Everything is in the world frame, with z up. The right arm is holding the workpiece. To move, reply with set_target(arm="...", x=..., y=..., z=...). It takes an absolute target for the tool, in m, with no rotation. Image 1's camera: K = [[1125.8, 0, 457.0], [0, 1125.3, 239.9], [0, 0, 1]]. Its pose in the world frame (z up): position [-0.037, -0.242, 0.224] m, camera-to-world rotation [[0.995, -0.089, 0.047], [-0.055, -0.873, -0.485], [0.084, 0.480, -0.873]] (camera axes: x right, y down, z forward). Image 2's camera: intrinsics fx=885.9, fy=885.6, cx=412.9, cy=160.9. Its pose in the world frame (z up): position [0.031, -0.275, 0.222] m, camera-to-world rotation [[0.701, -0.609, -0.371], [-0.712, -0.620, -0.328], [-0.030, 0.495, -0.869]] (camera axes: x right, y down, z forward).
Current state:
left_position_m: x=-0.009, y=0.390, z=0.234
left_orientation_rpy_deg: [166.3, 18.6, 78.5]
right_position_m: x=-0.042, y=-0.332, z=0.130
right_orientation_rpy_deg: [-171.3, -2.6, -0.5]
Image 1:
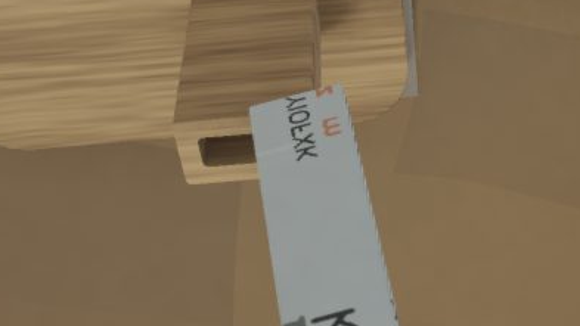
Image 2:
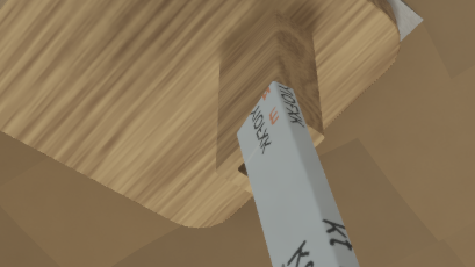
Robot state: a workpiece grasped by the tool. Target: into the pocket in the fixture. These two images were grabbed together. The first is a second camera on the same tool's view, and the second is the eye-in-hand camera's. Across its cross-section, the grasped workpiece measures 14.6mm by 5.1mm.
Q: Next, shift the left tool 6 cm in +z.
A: set_target(arm="left", x=-0.009, y=0.390, z=0.294)

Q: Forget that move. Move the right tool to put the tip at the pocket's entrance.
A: set_target(arm="right", x=-0.051, y=-0.340, z=0.127)

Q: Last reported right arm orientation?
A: [-171.3, -2.6, -0.5]
